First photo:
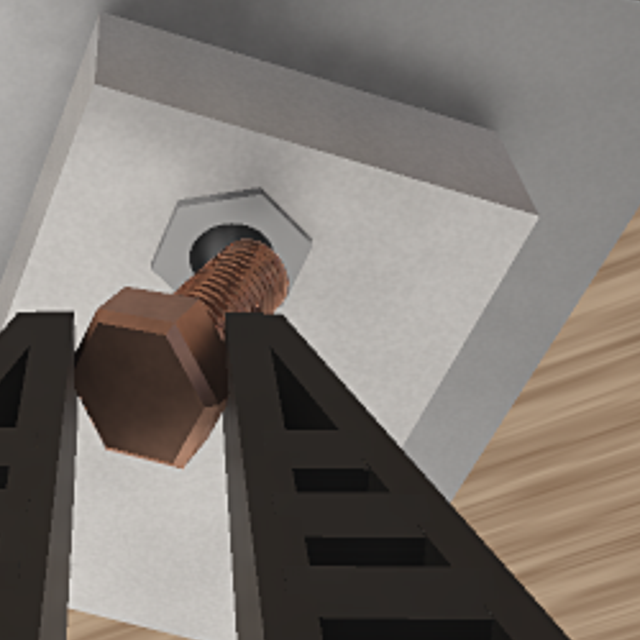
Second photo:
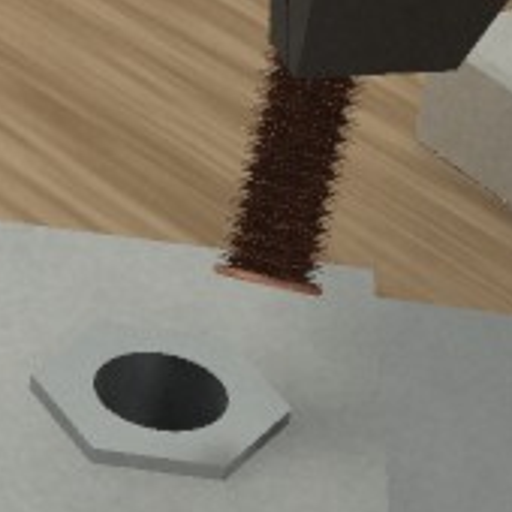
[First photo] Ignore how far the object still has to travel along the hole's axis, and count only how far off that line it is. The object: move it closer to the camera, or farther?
Farther
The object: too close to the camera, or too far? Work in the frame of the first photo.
Too close
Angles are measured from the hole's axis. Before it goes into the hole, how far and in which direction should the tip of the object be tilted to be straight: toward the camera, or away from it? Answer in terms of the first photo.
20.0° toward the camera
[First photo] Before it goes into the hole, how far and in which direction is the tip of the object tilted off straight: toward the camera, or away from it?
20.0° away from the camera
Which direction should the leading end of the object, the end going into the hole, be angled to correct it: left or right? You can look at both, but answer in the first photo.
left
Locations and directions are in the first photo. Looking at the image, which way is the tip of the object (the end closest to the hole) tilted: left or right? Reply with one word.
right
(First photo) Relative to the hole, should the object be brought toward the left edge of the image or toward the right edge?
It should be brought toward the left edge.
